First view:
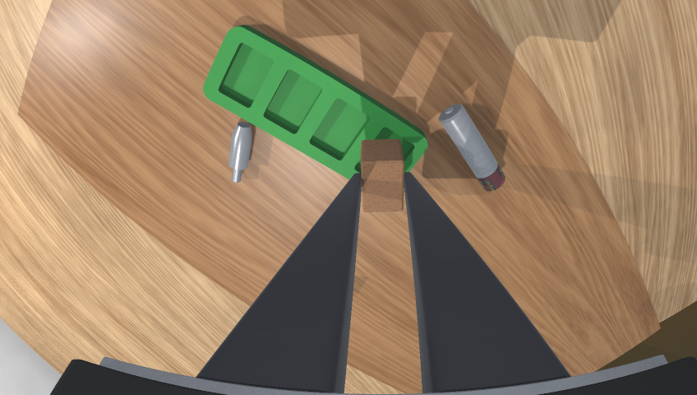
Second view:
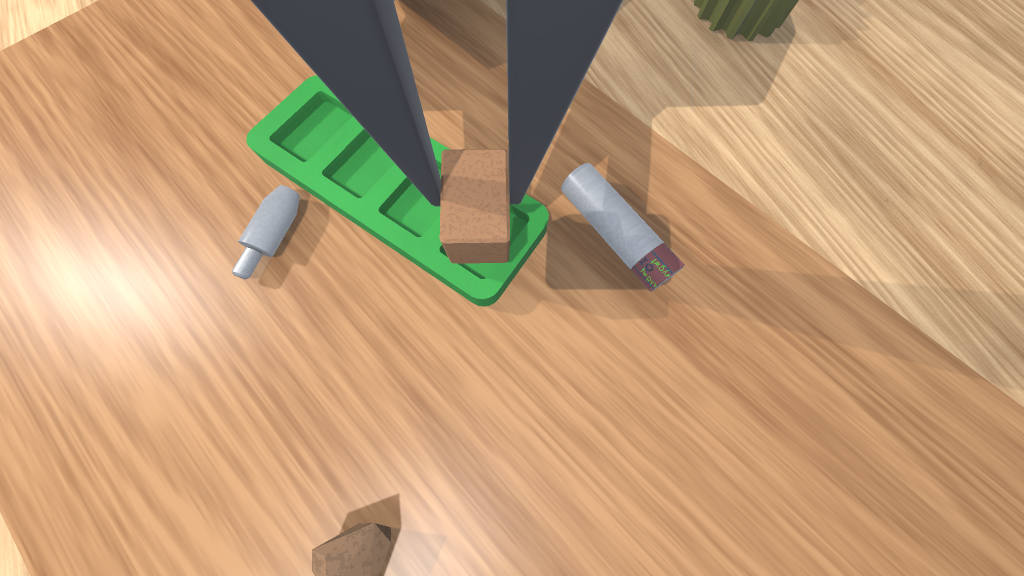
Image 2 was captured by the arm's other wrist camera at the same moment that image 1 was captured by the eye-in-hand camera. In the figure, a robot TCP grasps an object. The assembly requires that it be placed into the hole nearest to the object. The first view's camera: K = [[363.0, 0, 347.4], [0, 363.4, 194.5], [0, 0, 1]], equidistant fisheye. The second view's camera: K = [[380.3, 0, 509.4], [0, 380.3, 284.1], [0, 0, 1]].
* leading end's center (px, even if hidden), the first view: (381,163)
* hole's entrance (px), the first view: (384,157)
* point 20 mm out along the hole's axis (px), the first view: (385,175)
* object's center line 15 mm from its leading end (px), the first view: (382,180)
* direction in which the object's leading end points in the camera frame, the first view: [0.04, -0.60, 0.80]
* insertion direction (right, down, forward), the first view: [0.07, -0.52, 0.85]
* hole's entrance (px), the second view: (485,233)
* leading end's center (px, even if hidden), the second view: (479,222)
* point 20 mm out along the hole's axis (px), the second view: (481,203)
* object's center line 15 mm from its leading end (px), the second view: (476,203)
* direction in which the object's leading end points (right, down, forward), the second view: [-0.02, 0.22, 0.97]
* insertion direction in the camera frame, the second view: [0.00, 0.32, 0.95]
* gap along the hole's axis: 7 mm
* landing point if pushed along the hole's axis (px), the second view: (481,232)
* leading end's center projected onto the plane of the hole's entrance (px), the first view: (381,157)
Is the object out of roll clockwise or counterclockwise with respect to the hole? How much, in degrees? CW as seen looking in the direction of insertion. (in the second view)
35.6° counterclockwise
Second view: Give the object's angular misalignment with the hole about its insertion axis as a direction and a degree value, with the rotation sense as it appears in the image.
anticlockwise 35.6 deg
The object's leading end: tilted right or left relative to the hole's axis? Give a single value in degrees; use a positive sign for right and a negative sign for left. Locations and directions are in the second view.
-0.1
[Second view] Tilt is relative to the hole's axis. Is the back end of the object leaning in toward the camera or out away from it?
toward
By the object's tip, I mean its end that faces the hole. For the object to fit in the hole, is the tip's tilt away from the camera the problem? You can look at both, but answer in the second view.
Yes
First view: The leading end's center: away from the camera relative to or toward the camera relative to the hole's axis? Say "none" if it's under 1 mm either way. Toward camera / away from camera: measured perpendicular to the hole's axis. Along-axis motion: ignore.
none
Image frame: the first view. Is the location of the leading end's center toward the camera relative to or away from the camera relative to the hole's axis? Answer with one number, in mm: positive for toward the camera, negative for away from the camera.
0
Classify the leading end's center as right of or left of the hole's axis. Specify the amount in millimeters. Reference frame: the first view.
1 mm left
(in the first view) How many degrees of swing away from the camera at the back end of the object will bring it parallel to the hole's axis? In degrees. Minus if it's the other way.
-5.7
